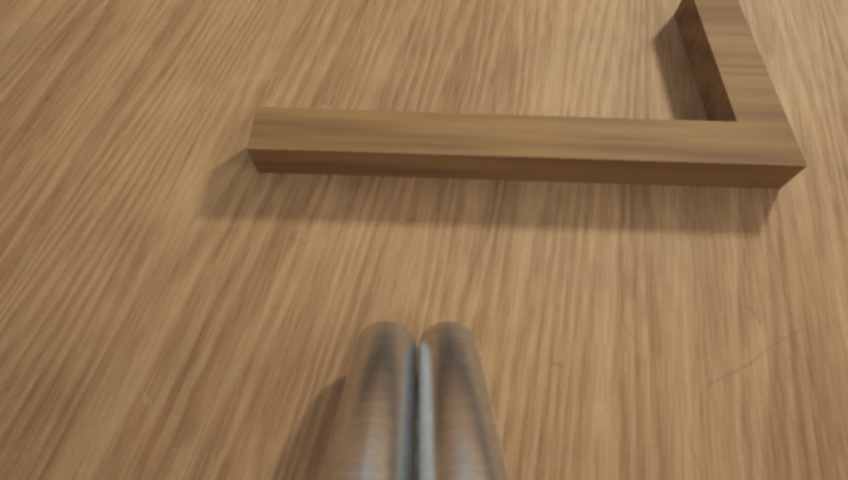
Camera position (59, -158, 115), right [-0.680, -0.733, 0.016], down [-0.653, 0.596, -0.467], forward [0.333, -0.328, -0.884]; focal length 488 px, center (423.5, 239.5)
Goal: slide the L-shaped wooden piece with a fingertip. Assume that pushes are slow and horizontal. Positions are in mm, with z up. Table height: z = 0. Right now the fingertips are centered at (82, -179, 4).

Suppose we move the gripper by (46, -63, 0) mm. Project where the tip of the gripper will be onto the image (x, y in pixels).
(469, 97)

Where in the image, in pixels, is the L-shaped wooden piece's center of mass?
(584, 121)

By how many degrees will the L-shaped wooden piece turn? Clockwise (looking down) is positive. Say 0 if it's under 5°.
20
